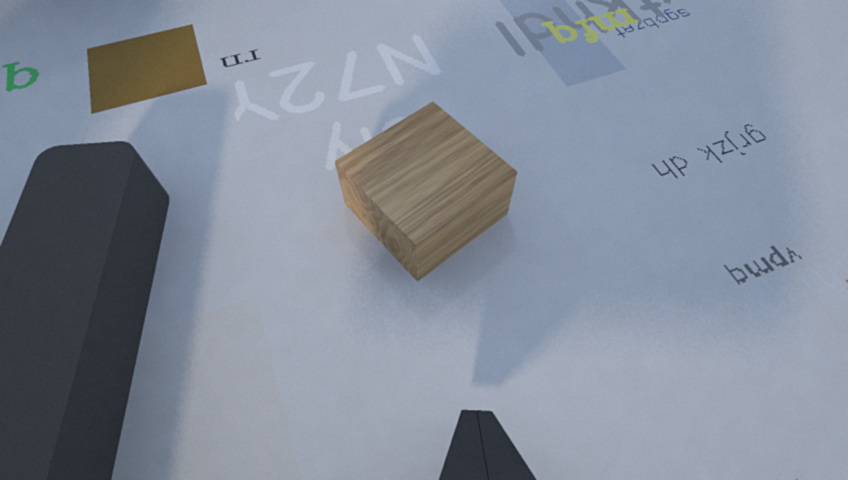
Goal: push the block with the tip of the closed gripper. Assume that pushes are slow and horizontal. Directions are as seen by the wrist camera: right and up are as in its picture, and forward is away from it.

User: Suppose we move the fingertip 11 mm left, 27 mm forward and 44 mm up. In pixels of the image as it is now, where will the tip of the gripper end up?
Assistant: [425, 229]

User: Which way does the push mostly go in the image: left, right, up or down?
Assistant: up

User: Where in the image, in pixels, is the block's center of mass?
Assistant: [425, 188]

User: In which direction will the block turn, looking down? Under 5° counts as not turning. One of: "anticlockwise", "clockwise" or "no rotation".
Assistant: clockwise
